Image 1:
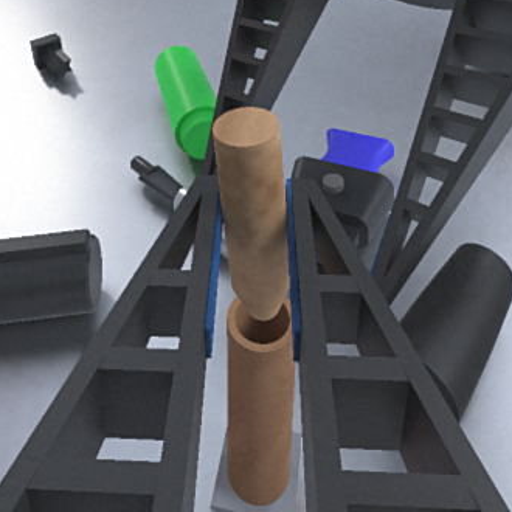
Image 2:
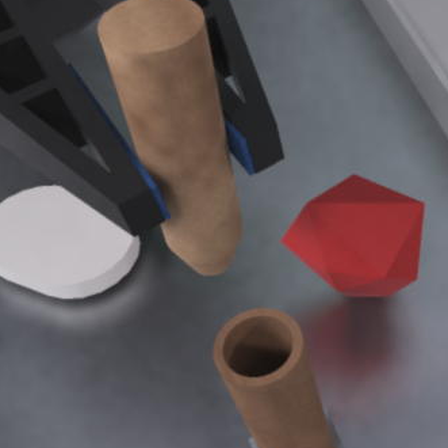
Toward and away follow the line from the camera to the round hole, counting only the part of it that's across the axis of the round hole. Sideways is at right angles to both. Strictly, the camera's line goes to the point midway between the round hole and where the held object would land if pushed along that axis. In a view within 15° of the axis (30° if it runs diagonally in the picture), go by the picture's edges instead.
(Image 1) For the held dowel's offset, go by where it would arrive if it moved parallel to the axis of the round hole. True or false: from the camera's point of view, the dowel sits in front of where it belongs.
True
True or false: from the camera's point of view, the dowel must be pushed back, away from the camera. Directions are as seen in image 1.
True
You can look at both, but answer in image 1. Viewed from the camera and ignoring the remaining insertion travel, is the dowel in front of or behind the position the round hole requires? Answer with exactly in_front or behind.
in_front
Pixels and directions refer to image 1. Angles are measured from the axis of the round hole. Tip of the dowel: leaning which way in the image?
Right
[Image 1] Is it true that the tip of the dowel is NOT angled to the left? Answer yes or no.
yes
